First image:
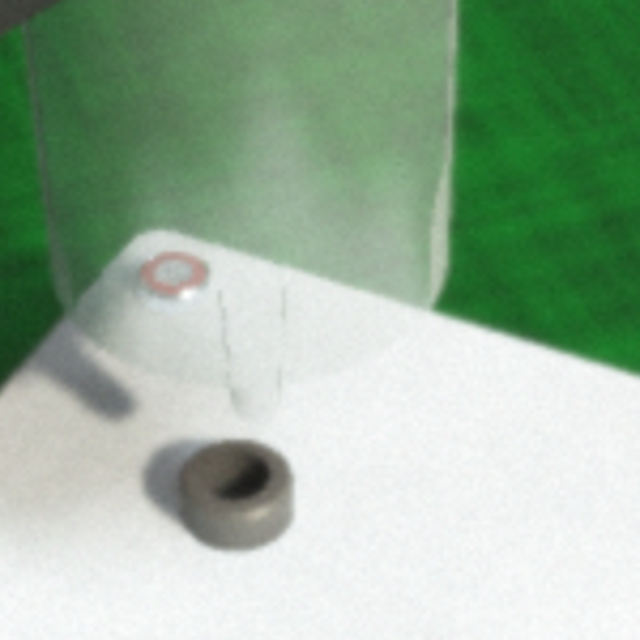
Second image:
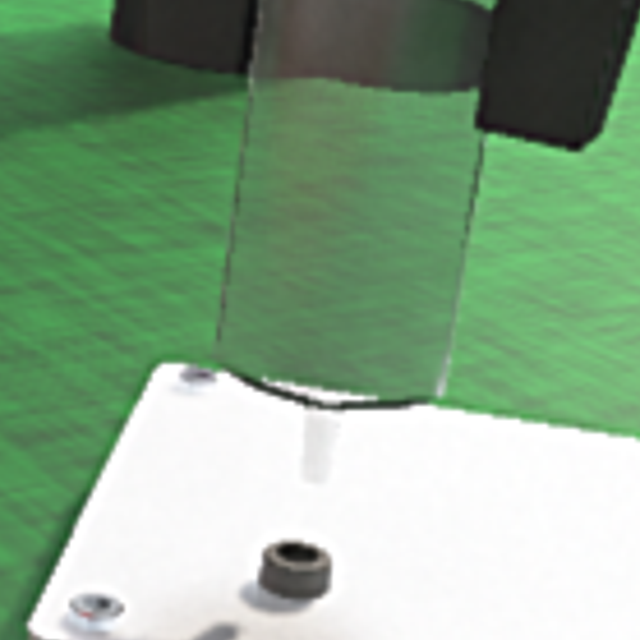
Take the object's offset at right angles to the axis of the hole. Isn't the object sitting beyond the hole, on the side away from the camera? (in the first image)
No
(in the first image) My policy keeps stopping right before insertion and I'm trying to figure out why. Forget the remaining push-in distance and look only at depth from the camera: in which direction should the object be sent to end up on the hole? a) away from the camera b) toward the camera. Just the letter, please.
a
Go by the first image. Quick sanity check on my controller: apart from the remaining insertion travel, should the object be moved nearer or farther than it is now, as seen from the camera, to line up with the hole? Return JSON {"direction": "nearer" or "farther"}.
{"direction": "farther"}
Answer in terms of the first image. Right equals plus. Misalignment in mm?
1.5 mm
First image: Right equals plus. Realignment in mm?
-1.5 mm
